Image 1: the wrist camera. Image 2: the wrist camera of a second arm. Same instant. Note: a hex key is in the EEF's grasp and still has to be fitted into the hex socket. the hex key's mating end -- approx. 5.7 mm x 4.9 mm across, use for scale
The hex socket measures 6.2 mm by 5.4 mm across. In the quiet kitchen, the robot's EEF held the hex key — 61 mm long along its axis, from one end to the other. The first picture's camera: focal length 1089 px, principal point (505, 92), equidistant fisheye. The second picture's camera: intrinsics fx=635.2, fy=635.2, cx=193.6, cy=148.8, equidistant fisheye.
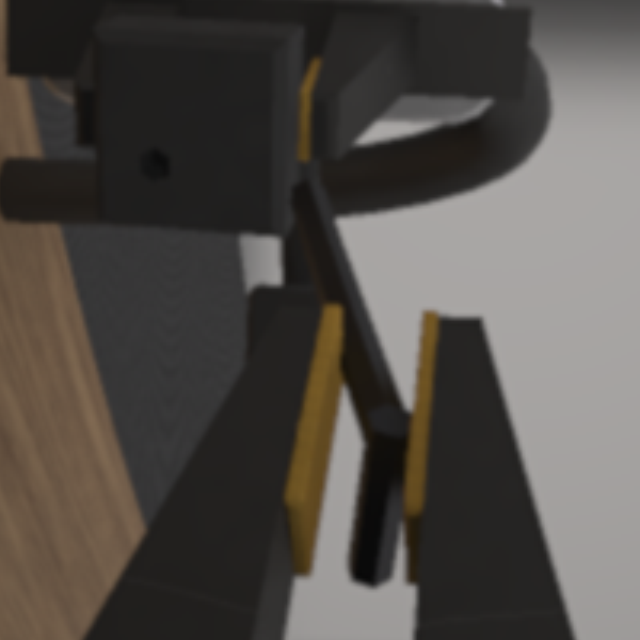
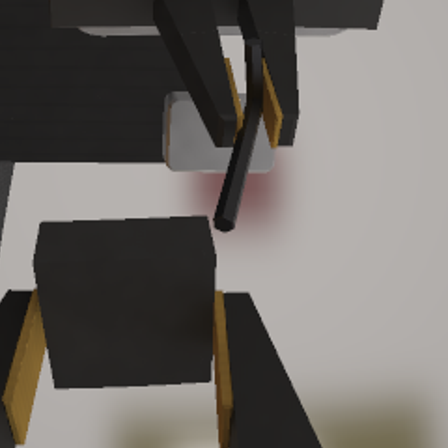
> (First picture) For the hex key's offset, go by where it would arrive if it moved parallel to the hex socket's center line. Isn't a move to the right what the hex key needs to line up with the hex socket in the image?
No
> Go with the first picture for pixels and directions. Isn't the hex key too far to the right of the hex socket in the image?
Yes
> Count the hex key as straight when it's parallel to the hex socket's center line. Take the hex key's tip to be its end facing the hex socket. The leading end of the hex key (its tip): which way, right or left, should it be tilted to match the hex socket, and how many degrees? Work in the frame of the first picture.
Right, 17°
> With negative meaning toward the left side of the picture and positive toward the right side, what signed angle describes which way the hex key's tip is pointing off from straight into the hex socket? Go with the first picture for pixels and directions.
-17°
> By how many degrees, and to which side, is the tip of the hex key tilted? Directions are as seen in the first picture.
17° to the left
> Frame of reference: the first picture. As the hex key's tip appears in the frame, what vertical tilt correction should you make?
Tip tilted down
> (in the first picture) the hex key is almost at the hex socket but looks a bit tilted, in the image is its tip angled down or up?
its tip is angled up.
